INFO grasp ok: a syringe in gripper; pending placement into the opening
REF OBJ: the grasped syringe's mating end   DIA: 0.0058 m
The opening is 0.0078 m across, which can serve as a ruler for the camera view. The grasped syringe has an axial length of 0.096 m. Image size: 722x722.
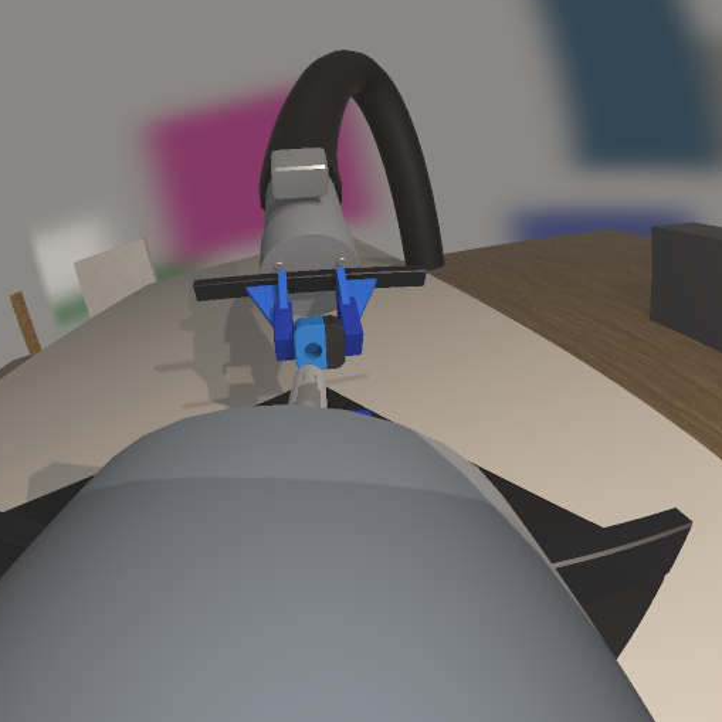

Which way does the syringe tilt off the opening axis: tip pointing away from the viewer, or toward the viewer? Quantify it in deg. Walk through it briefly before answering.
If it were straight, the syringe would be seen about 22° from end-on
It's seen about 15° from end-on
Its tail end leans 22 - 15 = 7° toward the viewer, so its tip points away from the viewer
So: Away, 7°
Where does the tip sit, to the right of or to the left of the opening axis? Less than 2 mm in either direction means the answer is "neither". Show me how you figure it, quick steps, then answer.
Tip at [310, 370], opening at [313, 351]
Gap along the axis ≈ 17.2 mm
Pushed straight in, it lands at [308, 355]
Its miss has a component of 5.6 px to the left
Scale that way ≈ 2.28 px/mm
Offset = 5.6 / 2.28 = 2.5 mm
So: Left
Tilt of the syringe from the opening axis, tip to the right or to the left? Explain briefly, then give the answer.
Tip at [310, 370]
30 mm back along its center line: [308, 394]
If it were straight, that would be at [314, 404]
The difference has a component of 4.5 px to the left
At about 3.04 px/mm, that's 4.5 / 3.04 = 1.5 mm
Its tail end leans asin(1.5 / 30) = 3° that way, so its tip points to the right
So: Right
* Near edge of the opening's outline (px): [312, 342]
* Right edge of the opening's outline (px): [321, 349]
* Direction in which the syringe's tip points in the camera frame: [0.00, -0.22, 0.98]
